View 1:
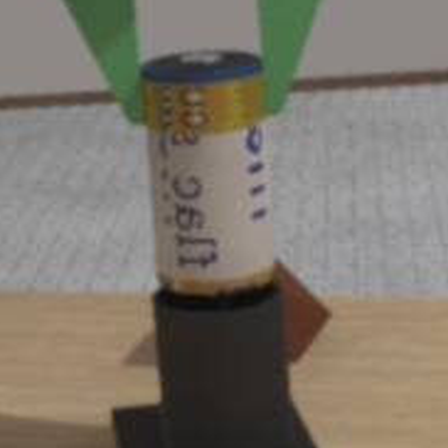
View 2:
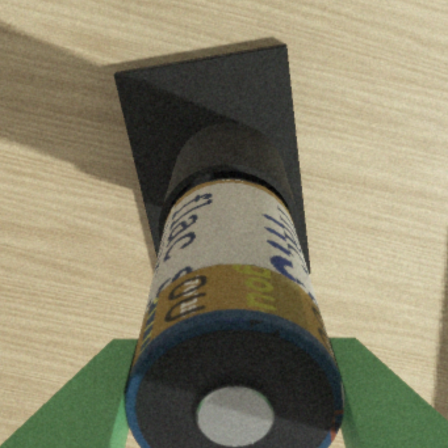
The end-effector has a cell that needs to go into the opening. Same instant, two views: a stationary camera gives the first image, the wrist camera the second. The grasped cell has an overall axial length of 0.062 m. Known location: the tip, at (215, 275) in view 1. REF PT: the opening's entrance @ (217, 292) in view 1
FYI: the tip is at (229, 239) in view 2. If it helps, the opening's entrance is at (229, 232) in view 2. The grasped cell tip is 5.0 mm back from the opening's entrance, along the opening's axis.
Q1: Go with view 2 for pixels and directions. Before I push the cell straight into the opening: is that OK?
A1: Yes. It's lined up and straight, so push it straight in.

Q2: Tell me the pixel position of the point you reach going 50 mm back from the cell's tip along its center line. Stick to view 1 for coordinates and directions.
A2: (204, 100)

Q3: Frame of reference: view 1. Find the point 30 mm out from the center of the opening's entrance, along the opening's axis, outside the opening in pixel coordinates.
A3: (208, 189)

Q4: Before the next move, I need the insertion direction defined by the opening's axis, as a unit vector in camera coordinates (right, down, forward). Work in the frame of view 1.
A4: [0.09, 0.98, 0.19]

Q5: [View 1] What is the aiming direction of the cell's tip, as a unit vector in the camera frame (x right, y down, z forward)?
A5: [0.08, 0.98, 0.19]

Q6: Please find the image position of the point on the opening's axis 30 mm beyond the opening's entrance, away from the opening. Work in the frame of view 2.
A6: (229, 290)

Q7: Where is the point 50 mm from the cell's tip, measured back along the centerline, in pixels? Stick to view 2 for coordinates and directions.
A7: (233, 365)

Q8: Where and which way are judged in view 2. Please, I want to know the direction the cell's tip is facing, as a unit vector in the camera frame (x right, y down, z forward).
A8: [0.00, -0.42, 0.91]

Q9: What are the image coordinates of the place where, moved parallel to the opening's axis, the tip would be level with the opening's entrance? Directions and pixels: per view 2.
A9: (229, 231)

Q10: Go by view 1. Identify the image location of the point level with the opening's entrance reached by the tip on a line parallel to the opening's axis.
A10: (217, 292)
